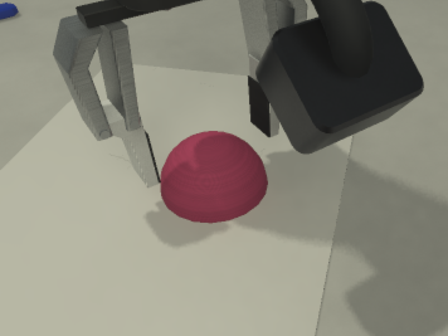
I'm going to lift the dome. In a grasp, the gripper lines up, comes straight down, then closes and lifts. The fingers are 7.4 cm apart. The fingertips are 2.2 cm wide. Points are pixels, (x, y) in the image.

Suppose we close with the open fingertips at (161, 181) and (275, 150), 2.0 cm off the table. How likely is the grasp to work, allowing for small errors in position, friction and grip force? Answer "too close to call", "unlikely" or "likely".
too close to call
